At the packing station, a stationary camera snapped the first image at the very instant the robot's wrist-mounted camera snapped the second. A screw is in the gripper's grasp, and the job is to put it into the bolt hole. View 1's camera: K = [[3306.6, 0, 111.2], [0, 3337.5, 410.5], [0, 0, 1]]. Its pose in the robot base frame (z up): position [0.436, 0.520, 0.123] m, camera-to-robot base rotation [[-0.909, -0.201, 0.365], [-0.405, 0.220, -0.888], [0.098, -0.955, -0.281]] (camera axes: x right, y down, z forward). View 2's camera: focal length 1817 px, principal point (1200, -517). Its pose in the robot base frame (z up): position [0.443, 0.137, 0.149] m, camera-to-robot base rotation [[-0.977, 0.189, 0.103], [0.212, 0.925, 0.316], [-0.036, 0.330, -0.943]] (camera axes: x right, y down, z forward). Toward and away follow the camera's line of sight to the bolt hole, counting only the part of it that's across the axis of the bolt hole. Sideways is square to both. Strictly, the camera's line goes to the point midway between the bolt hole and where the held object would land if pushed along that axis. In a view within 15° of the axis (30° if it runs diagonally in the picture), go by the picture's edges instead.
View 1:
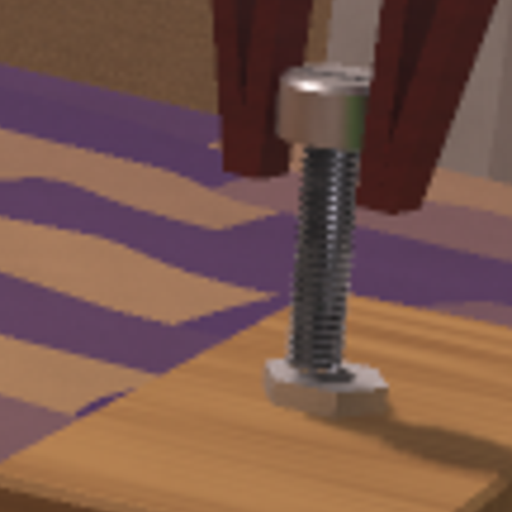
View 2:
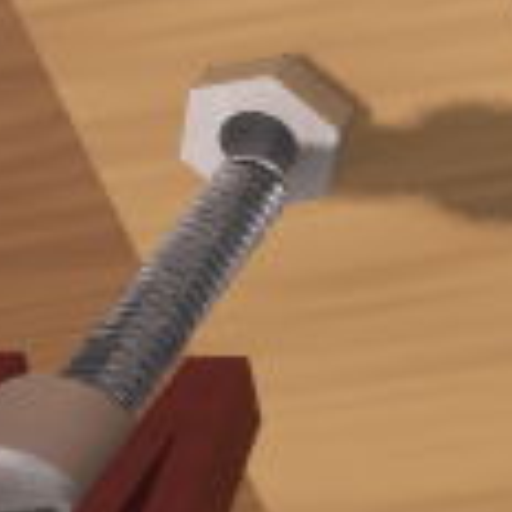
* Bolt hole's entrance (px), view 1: (326, 373)
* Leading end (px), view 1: (314, 365)
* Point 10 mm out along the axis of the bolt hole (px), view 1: (337, 277)
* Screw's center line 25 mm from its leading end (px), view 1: (334, 119)
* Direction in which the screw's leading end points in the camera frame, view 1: [-0.06, 0.95, 0.30]
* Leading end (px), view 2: (255, 183)
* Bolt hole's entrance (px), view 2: (258, 144)
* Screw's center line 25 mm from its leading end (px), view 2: (47, 462)
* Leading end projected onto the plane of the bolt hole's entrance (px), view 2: (264, 171)
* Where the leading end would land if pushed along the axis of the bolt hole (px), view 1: (312, 378)

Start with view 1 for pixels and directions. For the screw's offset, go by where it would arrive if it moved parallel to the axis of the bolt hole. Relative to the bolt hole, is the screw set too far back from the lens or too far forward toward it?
Too far forward toward the lens, 2.2 mm.

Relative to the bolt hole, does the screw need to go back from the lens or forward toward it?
Back from the lens, 2.2 mm.

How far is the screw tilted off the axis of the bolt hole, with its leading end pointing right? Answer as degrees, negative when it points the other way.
2
